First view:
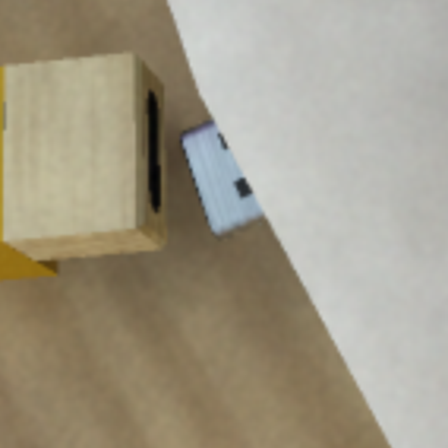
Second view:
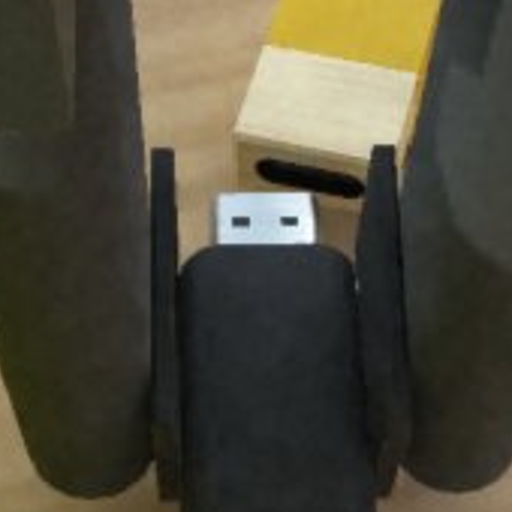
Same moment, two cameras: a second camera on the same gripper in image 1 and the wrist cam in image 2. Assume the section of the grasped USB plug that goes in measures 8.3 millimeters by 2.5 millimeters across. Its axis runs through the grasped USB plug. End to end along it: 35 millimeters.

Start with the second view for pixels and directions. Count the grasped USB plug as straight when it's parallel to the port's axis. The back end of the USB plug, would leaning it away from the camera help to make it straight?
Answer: Yes
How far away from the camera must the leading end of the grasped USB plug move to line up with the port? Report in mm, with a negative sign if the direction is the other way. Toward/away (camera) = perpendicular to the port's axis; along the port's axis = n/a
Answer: -0.5
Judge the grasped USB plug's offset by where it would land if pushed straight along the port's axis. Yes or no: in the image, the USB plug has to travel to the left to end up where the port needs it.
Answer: No
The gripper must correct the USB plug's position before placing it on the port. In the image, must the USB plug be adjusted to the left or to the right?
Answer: To the right
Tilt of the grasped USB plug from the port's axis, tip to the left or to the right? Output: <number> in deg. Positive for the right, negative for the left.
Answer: -15
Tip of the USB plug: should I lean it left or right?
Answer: Right.
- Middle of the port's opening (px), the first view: [154, 151]
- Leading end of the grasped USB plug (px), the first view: [199, 186]
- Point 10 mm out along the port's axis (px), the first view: [295, 137]
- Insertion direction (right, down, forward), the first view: [-0.99, 0.10, 0.13]
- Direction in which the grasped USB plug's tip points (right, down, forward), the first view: [-0.90, 0.41, 0.17]
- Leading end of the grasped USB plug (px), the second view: [263, 202]
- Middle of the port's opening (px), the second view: [309, 178]
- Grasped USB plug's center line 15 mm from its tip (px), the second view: [270, 351]
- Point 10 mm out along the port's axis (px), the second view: [277, 281]
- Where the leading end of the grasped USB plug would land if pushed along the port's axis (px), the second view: [274, 171]
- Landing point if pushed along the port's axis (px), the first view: [154, 191]
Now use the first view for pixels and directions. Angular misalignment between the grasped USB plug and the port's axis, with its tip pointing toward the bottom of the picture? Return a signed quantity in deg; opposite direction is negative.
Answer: 18
